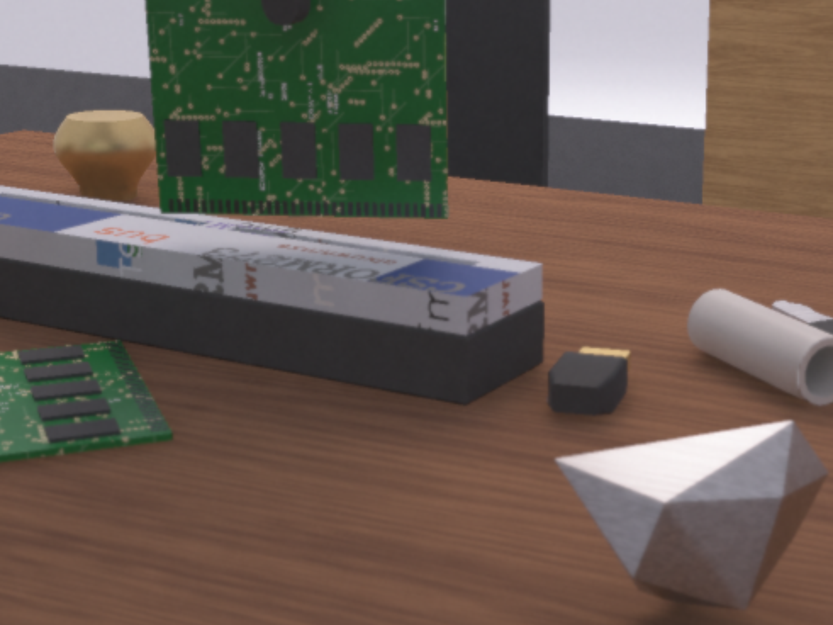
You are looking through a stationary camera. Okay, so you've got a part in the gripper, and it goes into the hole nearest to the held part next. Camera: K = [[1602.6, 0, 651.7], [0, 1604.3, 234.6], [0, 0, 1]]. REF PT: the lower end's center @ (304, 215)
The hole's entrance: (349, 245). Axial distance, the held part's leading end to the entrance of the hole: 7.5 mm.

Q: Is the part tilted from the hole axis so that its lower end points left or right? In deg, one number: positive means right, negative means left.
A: 1
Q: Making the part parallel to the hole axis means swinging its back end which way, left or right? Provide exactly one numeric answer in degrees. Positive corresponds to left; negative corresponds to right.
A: -1
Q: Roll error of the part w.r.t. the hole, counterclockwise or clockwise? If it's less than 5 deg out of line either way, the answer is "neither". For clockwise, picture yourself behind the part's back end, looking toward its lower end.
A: counterclockwise
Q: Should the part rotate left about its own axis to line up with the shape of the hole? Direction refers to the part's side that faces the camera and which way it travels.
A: yes
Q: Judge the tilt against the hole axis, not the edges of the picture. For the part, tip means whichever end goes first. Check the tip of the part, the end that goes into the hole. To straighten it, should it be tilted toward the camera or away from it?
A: Toward the camera
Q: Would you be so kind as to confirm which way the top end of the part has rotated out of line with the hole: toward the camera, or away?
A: Toward
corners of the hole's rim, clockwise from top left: (227, 229), (236, 226), (479, 261), (471, 265)
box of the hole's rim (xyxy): [227, 226, 479, 265]
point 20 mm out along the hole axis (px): (348, 166)
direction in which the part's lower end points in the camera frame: [-0.03, 0.95, 0.31]
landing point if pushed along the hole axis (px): (305, 245)
